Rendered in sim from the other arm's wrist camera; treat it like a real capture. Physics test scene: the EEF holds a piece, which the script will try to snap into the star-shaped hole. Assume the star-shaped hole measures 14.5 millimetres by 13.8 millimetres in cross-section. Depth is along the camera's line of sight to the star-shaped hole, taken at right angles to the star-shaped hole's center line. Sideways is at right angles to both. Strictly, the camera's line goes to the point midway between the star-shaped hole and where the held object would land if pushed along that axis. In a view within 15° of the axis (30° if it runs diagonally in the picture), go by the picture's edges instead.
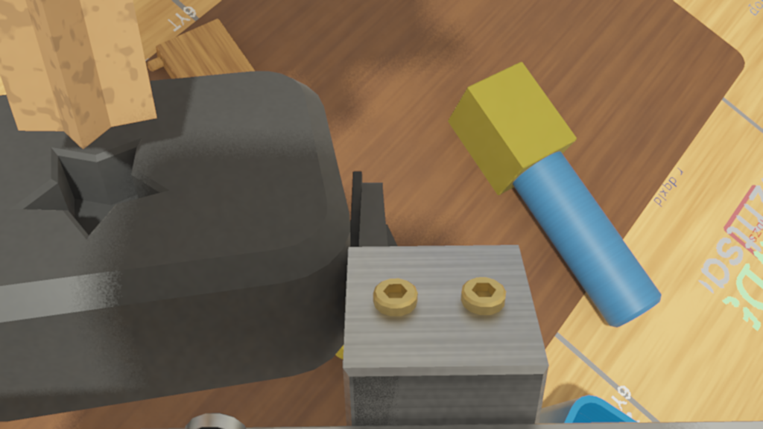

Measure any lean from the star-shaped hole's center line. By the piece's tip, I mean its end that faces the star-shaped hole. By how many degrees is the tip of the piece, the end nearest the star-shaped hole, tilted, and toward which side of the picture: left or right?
2.9° to the left

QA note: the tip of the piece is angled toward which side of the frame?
Left

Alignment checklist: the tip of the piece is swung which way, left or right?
left

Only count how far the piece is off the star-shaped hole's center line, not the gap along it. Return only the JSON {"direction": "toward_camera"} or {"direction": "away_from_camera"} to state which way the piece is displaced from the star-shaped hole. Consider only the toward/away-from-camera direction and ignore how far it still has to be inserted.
{"direction": "away_from_camera"}

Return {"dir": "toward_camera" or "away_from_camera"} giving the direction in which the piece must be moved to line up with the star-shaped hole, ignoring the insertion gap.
{"dir": "toward_camera"}

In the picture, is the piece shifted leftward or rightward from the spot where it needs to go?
It's shifted rightward.

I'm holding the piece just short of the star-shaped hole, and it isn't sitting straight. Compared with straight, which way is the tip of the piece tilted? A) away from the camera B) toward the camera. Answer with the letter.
B
